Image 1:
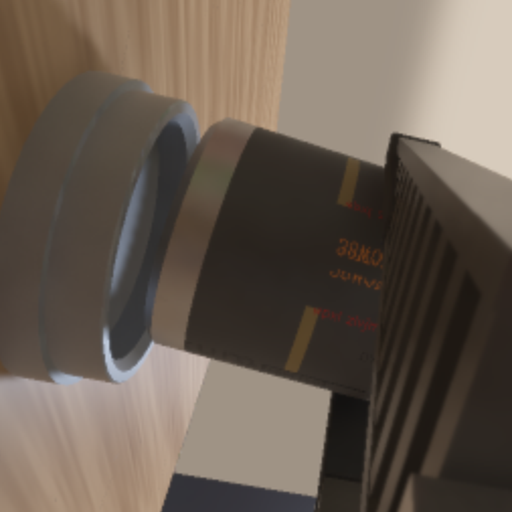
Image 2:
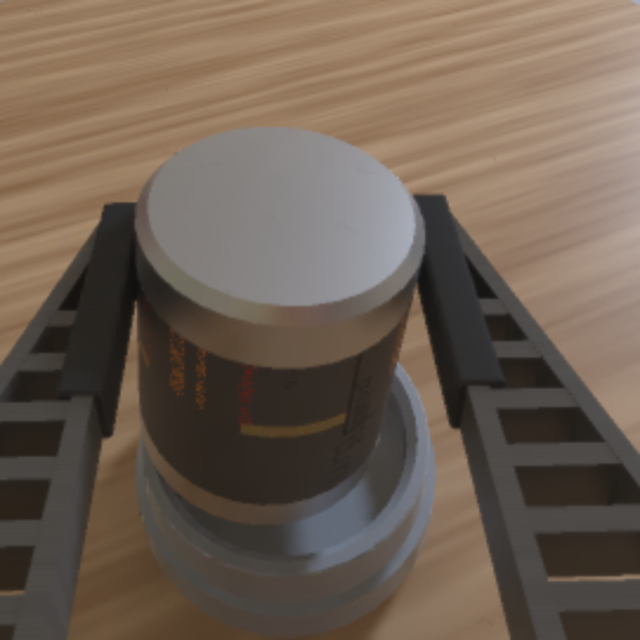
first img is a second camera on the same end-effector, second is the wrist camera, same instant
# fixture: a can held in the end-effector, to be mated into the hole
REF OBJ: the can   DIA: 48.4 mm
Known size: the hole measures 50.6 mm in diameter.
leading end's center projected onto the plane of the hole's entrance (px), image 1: [161, 221]
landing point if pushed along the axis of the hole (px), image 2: [260, 425]
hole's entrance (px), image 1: [160, 240]
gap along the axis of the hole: 5 mm
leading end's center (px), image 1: [185, 226]
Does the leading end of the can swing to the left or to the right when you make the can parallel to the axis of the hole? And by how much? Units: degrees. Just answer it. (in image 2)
right, 6°
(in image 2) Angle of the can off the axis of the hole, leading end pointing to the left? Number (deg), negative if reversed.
6
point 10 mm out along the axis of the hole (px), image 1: [207, 250]
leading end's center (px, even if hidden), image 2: [259, 410]
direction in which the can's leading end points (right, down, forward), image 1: [-0.95, -0.29, -0.14]
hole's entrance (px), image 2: [284, 422]
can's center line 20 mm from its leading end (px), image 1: [279, 254]
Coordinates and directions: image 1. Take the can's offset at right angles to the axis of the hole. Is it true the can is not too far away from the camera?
Yes
